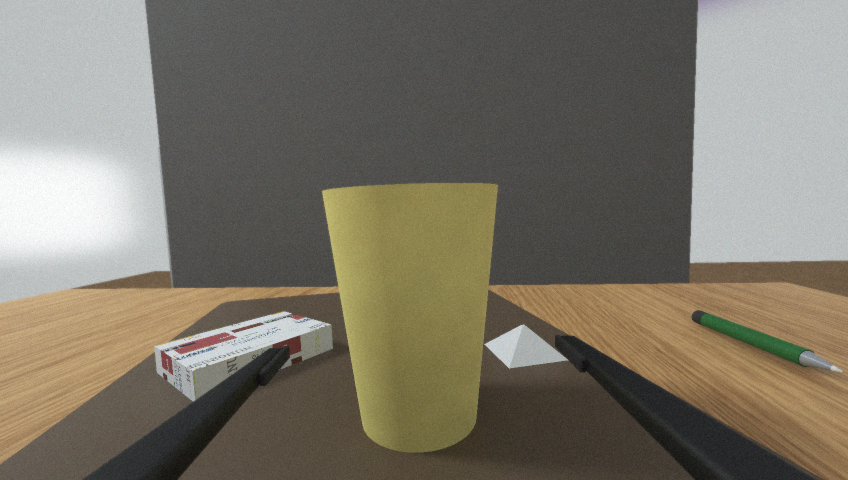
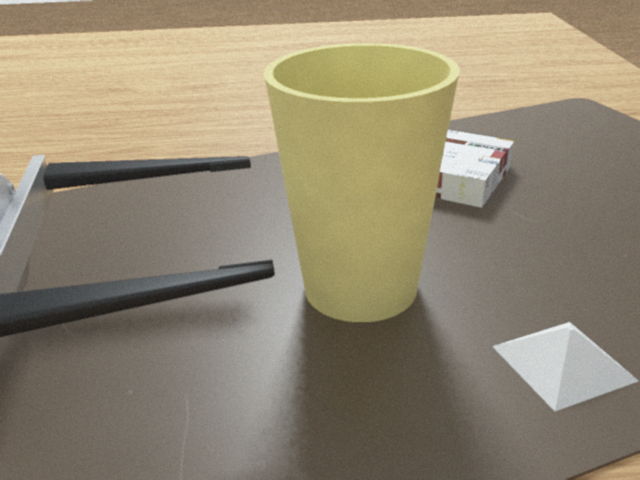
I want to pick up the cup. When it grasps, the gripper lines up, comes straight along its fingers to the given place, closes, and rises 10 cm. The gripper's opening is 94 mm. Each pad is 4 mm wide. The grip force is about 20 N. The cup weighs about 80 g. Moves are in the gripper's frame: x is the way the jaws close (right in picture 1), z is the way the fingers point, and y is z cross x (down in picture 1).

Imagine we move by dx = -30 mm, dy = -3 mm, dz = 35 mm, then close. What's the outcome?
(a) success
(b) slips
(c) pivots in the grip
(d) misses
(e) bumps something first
e

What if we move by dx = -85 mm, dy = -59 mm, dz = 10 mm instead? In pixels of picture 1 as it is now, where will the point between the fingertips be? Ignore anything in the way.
(185, 188)

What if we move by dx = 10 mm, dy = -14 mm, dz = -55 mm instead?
(476, 380)
